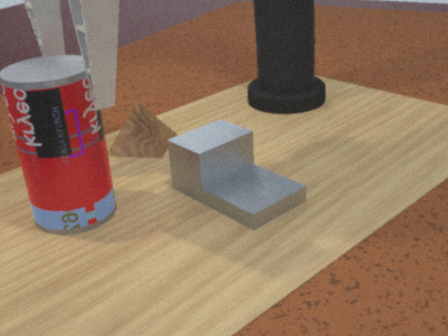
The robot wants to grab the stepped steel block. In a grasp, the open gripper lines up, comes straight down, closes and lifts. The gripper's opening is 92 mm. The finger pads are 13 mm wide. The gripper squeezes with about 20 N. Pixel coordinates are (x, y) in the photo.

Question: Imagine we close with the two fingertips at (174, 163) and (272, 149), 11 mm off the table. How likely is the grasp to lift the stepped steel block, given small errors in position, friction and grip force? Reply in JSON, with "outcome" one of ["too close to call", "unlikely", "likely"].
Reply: {"outcome": "unlikely"}
